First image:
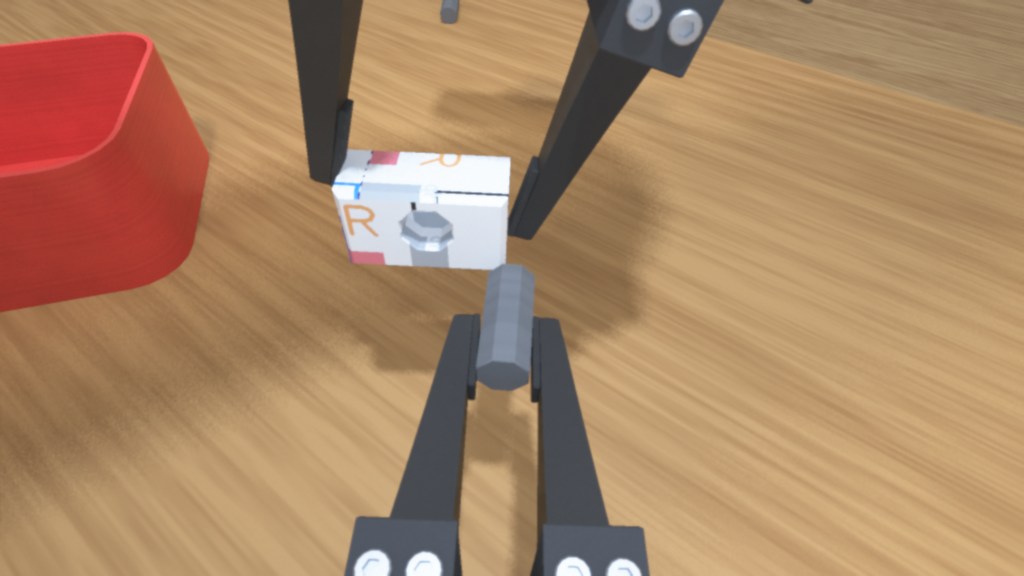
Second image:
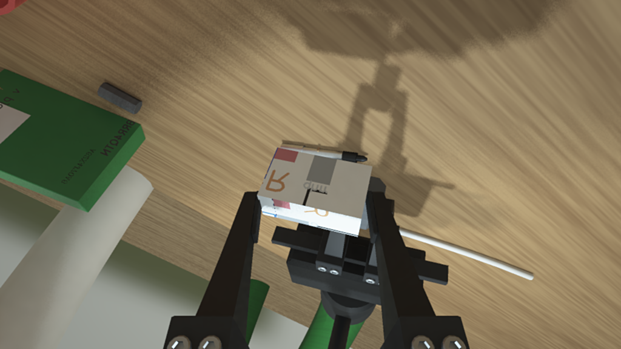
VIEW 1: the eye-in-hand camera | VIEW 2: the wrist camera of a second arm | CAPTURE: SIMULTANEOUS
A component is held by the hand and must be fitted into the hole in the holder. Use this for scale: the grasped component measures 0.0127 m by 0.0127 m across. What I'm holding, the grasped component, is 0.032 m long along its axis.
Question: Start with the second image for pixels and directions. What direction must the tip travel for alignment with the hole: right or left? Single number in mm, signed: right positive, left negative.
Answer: -24.1
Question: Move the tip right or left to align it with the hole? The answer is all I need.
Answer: left
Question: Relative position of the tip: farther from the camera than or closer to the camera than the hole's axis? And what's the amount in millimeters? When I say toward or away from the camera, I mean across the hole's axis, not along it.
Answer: farther, 13.6 mm
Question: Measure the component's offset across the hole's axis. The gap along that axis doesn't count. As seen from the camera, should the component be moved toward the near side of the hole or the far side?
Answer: near
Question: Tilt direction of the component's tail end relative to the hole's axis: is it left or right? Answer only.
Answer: left
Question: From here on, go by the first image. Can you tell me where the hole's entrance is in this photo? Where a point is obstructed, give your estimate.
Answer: [426, 231]
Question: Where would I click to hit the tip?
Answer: [511, 279]
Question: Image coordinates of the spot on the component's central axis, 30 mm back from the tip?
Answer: [503, 370]
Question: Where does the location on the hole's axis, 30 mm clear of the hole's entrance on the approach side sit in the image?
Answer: [408, 324]
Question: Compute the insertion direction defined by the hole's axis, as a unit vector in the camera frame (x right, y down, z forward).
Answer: [0.03, -0.75, 0.66]
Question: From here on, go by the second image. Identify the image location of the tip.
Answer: [372, 187]
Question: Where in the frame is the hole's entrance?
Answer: [317, 205]
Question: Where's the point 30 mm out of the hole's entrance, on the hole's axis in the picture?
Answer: [318, 233]
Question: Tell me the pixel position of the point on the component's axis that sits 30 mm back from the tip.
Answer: [363, 217]
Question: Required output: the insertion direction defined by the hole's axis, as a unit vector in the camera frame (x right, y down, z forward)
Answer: [-0.03, -0.56, -0.82]
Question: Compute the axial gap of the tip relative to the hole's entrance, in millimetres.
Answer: 0.4 mm
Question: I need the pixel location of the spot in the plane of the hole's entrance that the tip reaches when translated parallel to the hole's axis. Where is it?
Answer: [372, 186]
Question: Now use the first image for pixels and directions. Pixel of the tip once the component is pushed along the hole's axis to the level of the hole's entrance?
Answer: [511, 278]
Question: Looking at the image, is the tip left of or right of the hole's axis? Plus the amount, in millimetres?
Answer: right, 23.8 mm
